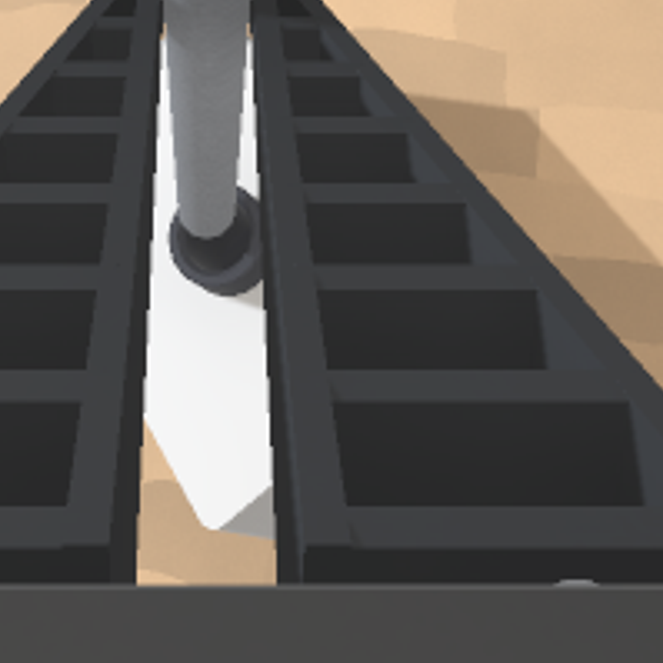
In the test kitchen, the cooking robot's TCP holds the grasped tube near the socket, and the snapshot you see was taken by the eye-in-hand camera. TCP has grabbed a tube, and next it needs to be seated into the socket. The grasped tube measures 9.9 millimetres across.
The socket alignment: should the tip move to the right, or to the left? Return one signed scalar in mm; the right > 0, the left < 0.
-0.1

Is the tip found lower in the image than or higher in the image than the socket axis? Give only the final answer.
higher

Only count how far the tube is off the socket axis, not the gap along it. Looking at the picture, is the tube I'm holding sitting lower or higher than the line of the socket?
higher

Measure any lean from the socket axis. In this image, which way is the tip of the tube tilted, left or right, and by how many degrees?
Left, 20 degrees

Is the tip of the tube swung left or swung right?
It's swung left.
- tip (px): (206, 208)
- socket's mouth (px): (215, 233)
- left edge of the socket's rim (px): (182, 236)
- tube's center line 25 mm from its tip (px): (206, 166)
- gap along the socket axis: 5.0 mm
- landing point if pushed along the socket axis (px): (216, 215)
